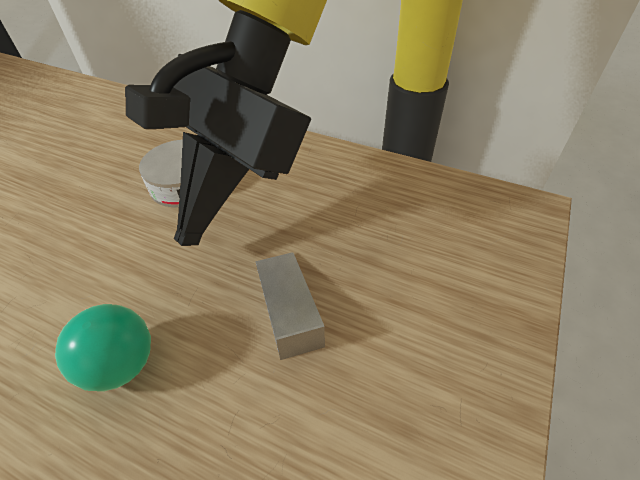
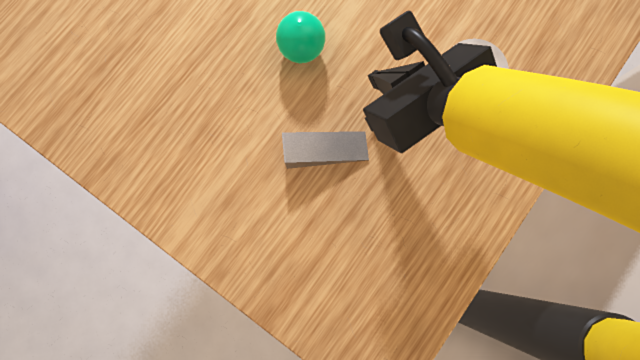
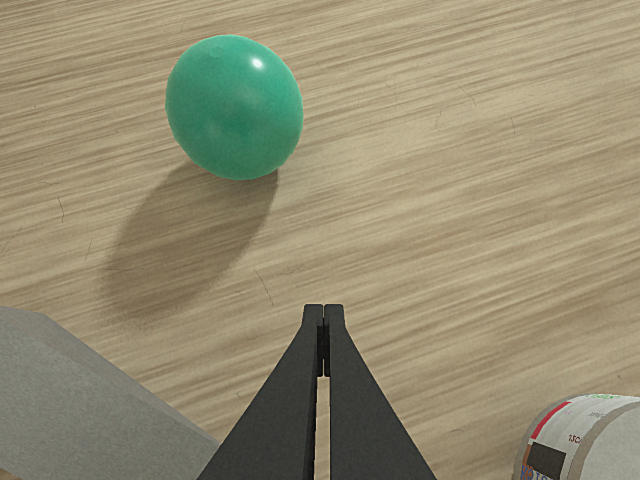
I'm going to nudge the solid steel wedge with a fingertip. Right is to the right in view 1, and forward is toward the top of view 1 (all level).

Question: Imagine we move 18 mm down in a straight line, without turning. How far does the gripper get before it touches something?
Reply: All the way
